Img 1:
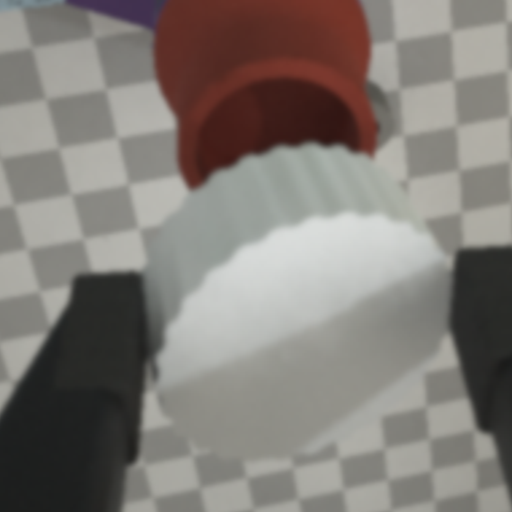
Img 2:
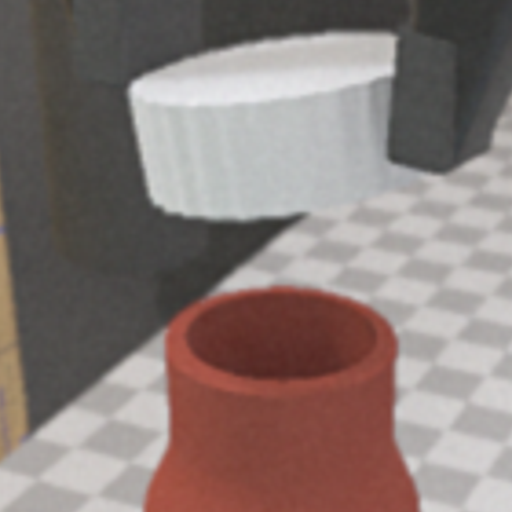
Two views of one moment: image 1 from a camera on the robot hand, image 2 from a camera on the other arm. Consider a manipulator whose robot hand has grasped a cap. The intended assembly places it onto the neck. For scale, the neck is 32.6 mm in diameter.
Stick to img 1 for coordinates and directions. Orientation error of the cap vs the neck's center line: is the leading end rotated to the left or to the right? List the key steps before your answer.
Leading end at [281, 264]
10 mm back along its center line: [304, 320]
If it were straight, that would be at [289, 322]
The difference has a component of 14.7 px to the right
At about 8.04 px/mm, that's 14.7 / 8.04 = 1.8 mm
Its back end leans asin(1.8 / 10) = 10° that way, so its leading end points to the left
Answer: left
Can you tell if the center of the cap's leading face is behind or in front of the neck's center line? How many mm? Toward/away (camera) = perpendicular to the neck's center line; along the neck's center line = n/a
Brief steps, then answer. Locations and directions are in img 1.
Img 1: leading end at [281, 264], neck at [278, 149]
Img 2: leading end at [297, 172], neck at [281, 334]
Let g be the gap along the axis, d the offset away from img 1's camera, and s the offset to the right in img 1
s ≈ -2.0 mm
In img 1 it looks 14.9 mm out along the axis: 0.59 g + 0.8 d + 0.01 s = 14.9
In img 2 it looks 21.1 mm out along the axis: 0.89 g + 0.41 d + 0.21 s = 21.1
Solving: g = 23.6 mm, d = 1.2 mm
Answer: 1.2 mm behind
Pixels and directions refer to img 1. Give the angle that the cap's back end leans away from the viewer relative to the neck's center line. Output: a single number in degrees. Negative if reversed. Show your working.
Leading end at [281, 264]
10 mm back along its center line: [304, 320]
If it were straight, that would be at [289, 322]
The difference has a component of 1.9 px away from the viewer
At about 6.03 px/mm, that's 1.9 / 6.03 = 0.3 mm
Its back end leans asin(0.3 / 10) = 2° that way, so its leading end points toward the viewer
Answer: +2
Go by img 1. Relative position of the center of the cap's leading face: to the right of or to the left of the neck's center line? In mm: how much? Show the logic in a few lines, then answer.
Leading end at [281, 264], neck at [278, 149]
Gap along the axis ≈ 23.8 mm
Pushed straight on, it lands at [267, 156]
Its miss has a component of 12.4 px to the left
Scale that way ≈ 6.26 px/mm
Offset = 12.4 / 6.26 = 2.0 mm
Answer: 2.0 mm left
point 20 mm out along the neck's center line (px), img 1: [292, 236]
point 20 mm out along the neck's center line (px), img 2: [280, 199]
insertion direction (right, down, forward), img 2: [-0.04, 0.84, 0.53]
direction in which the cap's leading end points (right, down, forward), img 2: [0.12, 0.89, 0.44]
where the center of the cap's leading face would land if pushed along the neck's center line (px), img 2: [297, 334]
